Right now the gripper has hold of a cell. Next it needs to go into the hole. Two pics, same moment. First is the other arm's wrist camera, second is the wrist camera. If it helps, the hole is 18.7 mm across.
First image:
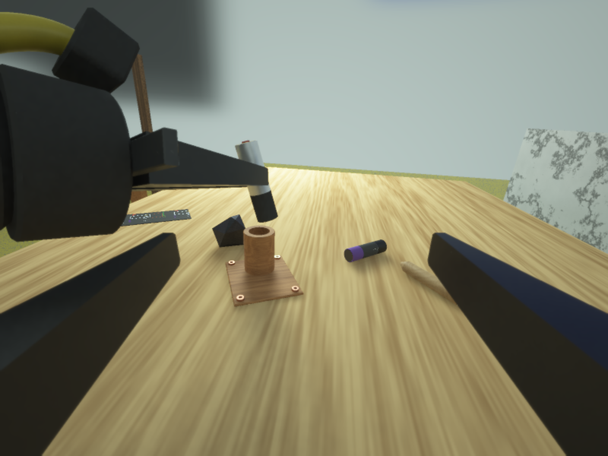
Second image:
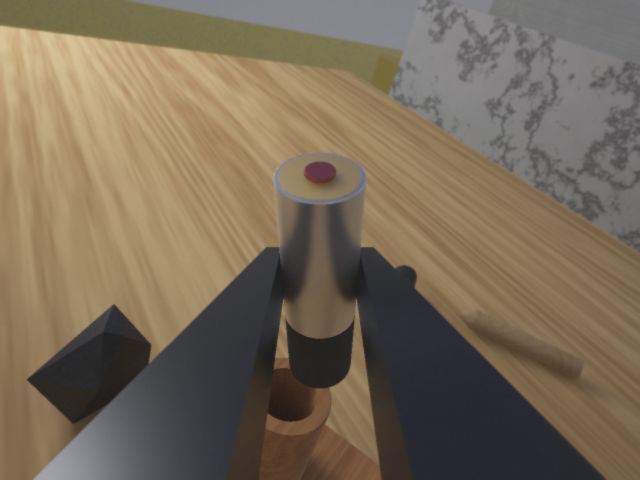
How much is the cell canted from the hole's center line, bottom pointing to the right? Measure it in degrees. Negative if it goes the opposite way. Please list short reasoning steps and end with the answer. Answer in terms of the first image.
Bottom at (267, 218)
50 mm back along its center line: (251, 161)
If it were straight, that would be at (268, 160)
The difference has a component of 16.8 px to the left
At about 1.26 px/mm, that's 16.8 / 1.26 = 13.3 mm
Its top leans asin(13.3 / 50) = 15° that way, so its bottom points to the right
Answer: +15

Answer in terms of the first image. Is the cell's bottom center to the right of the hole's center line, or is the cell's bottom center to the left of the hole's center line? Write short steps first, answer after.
Bottom at (267, 218), hole at (259, 230)
Gap along the axis ≈ 12.2 mm
Pushed straight in, it lands at (267, 231)
Its miss has a component of 8.7 px to the right
Scale that way ≈ 1.14 px/mm
Offset = 8.7 / 1.14 = 7.6 mm
Answer: right

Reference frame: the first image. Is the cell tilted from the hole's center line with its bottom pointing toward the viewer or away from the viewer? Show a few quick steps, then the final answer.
If it were straight, the cell would be seen about 70° from end-on
It's seen about 75° from end-on
Its top leans 75 - 70 = 5° away from the viewer, so its bottom points toward the viewer
Answer: toward

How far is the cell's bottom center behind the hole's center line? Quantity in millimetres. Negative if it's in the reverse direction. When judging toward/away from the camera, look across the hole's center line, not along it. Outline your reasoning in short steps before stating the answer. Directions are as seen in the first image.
The first image: bottom at (267, 218), hole at (259, 230)
The second image: bottom at (320, 361), hole at (287, 393)
Let g be the gap along the axis, d the offset away from the first image's camera, and s the offset to the right in the first image
s ≈ 7.6 mm
In the first image it looks 10.3 mm out along the axis: 0.92 g + 0.39 d - 0.01 s = 10.3
In the second image it looks 5.9 mm across the axis (right is positive): -0.85 d + 0.53 s = 5.9
Solving: g = 12.2 mm, d = -2.2 mm
Answer: -2.2

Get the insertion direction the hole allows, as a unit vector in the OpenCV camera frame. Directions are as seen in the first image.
[-0.05, 0.93, 0.37]

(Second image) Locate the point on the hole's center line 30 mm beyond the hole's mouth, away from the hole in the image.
(311, 324)

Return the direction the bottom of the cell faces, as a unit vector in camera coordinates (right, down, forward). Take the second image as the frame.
[0.00, 0.75, 0.66]

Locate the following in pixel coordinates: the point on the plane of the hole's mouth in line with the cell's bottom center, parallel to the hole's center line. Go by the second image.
(310, 386)
